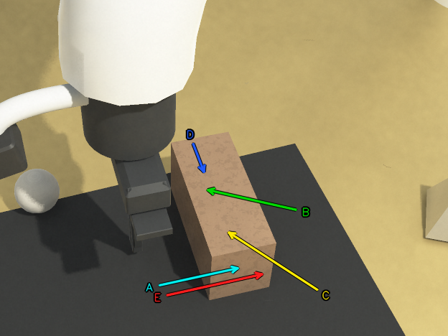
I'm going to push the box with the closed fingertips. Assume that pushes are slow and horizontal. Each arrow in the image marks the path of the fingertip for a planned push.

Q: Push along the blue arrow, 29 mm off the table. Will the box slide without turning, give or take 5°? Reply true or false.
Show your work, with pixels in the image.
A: The push goes from (193, 143) to (203, 171).
In the image, it goes mostly down.
The center of mass is at (219, 213).
The push's line passes through the center of mass.
Pushing down, through the center of mass, slides it with almost no turn.
Answer: true
